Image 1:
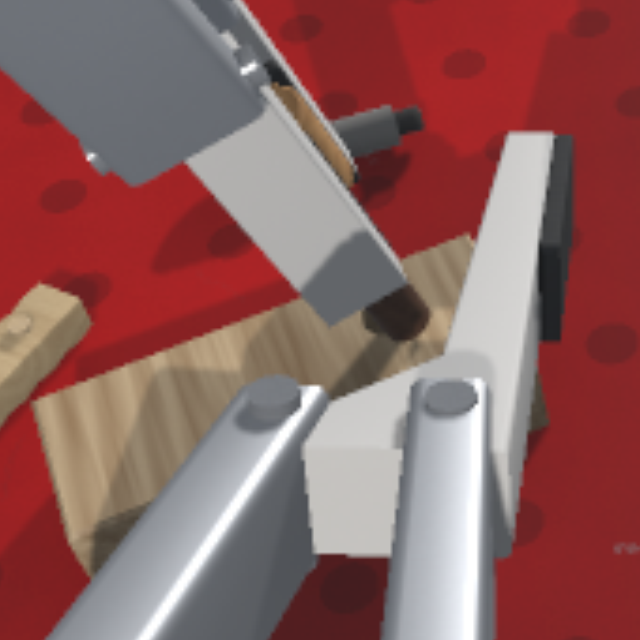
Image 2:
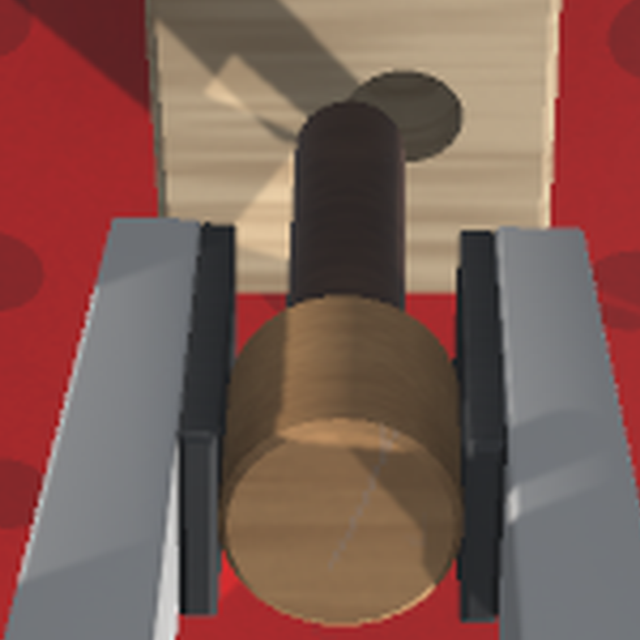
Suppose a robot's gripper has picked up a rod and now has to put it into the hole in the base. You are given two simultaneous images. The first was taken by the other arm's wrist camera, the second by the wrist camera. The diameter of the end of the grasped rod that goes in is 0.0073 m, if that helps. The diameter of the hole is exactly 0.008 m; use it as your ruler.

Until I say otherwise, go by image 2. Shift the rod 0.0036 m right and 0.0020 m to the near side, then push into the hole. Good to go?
Not yet. Swing the rod's rear end 14° to the far side, pivoting on its leading end. Then make that move, and guide it straight in.
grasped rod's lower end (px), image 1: (407, 320)
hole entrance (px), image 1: (387, 314)
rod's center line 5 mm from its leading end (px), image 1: (393, 302)
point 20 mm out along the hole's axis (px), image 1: (359, 221)
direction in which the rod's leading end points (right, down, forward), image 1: [0.29, 0.57, 0.77]
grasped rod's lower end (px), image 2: (349, 150)
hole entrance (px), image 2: (403, 117)
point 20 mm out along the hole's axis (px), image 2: (405, 322)
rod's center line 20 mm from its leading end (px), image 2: (346, 293)
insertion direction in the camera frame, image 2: [0.01, -0.71, 0.71]
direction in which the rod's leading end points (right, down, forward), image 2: [0.01, -0.52, 0.86]
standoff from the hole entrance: 0.0010 m
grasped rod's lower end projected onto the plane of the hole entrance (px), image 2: (349, 141)
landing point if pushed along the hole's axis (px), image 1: (408, 325)
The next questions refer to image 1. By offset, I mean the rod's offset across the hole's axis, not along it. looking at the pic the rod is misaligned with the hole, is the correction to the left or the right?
to the left
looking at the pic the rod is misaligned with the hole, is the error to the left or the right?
to the right
